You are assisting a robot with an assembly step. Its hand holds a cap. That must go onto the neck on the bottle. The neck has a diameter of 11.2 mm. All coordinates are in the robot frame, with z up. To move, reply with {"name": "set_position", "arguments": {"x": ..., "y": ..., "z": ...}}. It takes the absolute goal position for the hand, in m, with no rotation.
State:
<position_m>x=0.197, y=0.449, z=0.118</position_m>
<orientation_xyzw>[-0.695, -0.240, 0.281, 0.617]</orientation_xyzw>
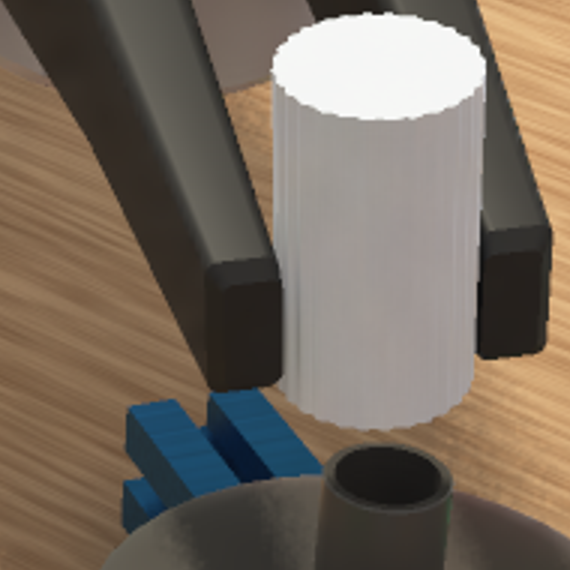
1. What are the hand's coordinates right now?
x=0.197, y=0.449, z=0.118
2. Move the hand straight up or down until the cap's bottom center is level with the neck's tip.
{"name": "set_position", "arguments": {"x": 0.197, "y": 0.449, "z": 0.107}}
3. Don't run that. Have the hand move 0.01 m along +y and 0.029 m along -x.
{"name": "set_position", "arguments": {"x": 0.168, "y": 0.459, "z": 0.118}}
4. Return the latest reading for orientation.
[-0.695, -0.240, 0.281, 0.617]
